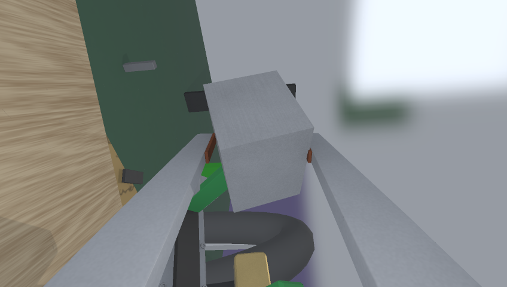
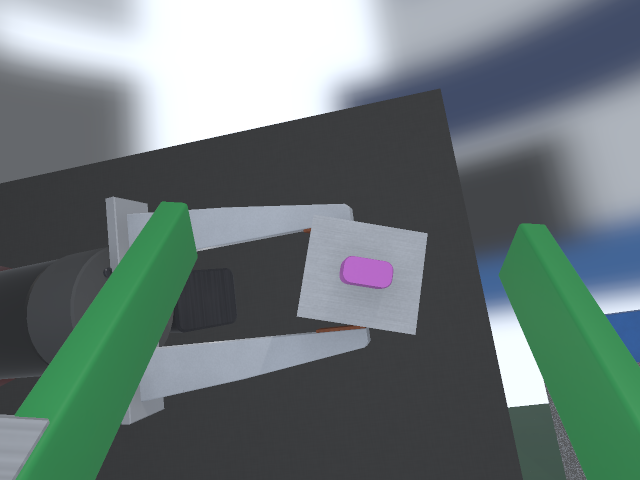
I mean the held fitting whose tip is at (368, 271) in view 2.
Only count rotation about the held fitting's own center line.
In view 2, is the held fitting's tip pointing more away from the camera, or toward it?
Toward

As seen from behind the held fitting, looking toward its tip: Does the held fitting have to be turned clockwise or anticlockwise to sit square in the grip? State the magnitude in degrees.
Clockwise, 16.5°

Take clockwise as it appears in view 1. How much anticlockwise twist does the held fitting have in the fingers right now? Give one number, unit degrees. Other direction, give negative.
16.5
